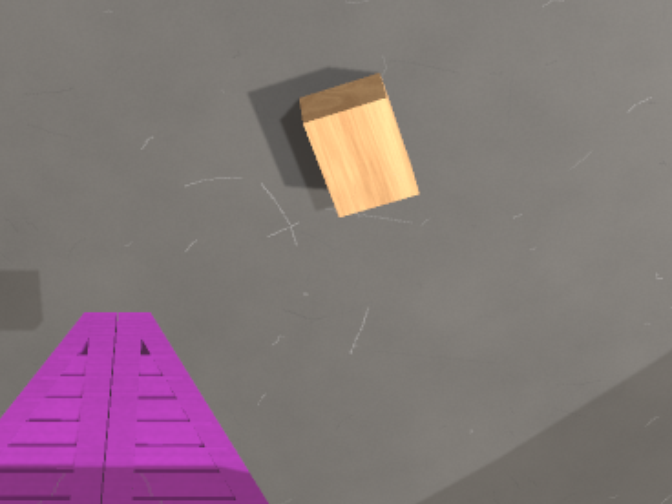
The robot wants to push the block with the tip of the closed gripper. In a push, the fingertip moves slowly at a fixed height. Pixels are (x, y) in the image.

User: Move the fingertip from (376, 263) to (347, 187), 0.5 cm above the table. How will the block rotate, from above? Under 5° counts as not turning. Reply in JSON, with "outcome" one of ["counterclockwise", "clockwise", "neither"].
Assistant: {"outcome": "clockwise"}

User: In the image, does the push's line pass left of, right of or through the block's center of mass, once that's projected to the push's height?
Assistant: Left of it

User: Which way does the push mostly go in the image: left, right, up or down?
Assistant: up
